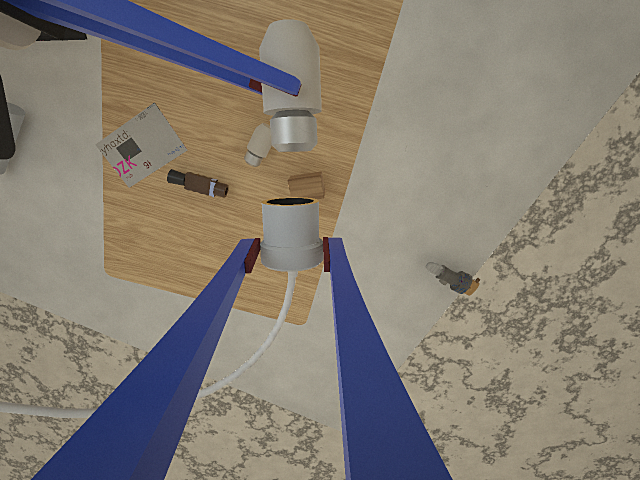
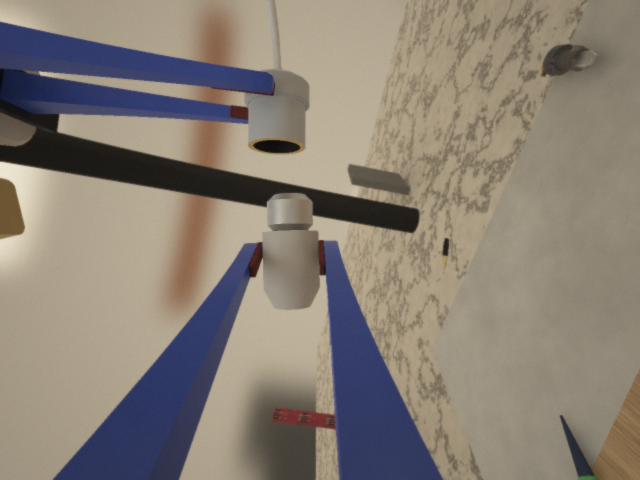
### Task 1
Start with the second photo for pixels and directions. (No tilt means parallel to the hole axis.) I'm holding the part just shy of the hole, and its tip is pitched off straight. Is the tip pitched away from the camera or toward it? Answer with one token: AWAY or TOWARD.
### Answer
AWAY
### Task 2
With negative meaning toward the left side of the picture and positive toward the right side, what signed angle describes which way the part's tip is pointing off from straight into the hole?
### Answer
-2°
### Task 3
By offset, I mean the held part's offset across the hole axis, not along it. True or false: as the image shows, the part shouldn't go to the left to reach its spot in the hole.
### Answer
False
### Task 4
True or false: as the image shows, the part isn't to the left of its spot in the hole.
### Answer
True
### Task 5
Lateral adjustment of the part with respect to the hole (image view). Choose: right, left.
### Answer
Left
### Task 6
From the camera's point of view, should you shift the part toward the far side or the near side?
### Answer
The near side
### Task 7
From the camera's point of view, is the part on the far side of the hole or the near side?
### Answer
The far side
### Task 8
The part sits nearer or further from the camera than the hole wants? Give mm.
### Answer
Further, 1.4 mm.
